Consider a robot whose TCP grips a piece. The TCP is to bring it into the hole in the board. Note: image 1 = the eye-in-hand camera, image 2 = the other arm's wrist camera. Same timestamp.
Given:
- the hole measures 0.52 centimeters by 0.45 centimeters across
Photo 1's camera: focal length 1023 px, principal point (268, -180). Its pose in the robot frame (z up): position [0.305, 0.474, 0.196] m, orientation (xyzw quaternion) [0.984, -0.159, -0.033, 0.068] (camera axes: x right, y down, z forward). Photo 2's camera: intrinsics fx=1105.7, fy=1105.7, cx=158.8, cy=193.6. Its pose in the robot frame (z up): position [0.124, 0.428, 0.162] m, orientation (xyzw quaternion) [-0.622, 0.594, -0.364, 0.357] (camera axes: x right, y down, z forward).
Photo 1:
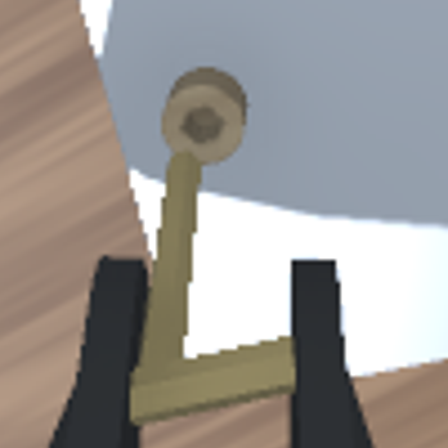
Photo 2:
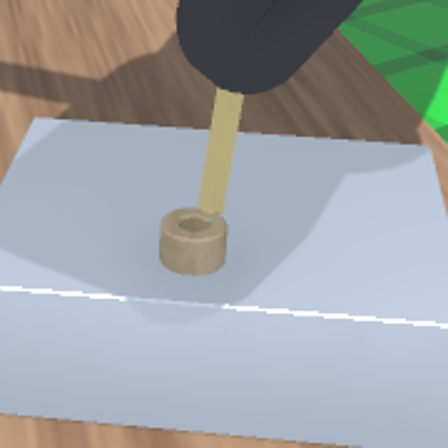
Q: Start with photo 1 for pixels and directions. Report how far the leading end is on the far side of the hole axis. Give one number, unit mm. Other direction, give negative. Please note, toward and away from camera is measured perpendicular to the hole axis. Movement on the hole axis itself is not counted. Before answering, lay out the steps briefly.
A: Photo 1: leading end at (184, 164), hole at (202, 127)
Photo 2: leading end at (210, 208), hole at (194, 222)
Let g be the gap along the axis, d the offset away from photo 1's camera, and s the offset to the right in photo 1
s ≈ -1.0 mm
In photo 1 it looks 4.8 mm out along the axis: 0.43 g + 0.9 d + 0.01 s = 4.8
In photo 2 it looks 2.3 mm out along the axis: 0.87 g - 0.26 d + 0.43 s = 2.3
Solving: g = 4.1 mm, d = 3.4 mm
Answer: 3.4

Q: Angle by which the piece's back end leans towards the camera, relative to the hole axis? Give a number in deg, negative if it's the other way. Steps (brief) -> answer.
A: If it were straight, the piece would be seen about 28° from end-on
It's seen about 32° from end-on
Its back end leans 32 - 28 = 4° farther from the camera, so its leading end points closer to the camera
Answer: -4

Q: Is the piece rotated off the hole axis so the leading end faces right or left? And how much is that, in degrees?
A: Left, 4 deg

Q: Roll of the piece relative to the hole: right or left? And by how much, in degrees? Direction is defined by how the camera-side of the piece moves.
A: Unclear from this view: probably between 12 deg left and 17 deg right. A closer look or another angle would help.
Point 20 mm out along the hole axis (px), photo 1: (182, 209)
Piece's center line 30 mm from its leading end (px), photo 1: (163, 342)
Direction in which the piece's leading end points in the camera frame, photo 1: [-0.01, -0.23, 0.97]
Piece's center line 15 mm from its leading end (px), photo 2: (225, 119)
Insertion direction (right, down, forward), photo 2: [-0.03, 0.88, 0.48]
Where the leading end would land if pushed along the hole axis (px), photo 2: (208, 231)
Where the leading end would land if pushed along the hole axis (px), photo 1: (188, 149)

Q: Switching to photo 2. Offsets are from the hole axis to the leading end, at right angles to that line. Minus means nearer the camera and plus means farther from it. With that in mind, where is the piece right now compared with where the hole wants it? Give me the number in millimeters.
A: -2.6 mm

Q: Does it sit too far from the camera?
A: No.
